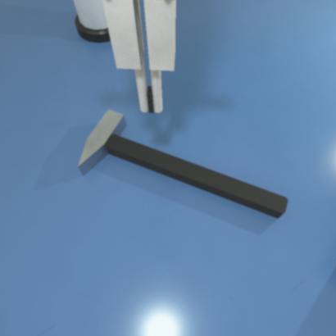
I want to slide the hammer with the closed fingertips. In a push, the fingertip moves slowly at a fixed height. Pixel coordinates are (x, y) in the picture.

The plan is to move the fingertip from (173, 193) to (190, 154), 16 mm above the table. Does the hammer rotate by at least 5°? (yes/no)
yes
